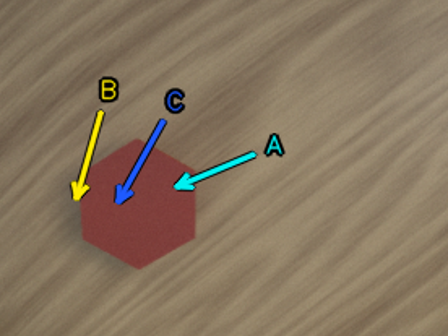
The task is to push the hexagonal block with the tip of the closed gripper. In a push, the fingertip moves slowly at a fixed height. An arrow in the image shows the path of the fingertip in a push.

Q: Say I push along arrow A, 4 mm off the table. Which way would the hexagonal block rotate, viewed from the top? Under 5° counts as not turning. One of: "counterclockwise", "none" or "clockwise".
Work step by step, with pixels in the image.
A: The push goes from (253, 154) to (177, 186).
In the image, it goes mostly left.
The center of mass is at (138, 204).
The push's line passes through the center of mass.
Pushing left, through the center of mass, slides it with almost no turn.
Answer: none
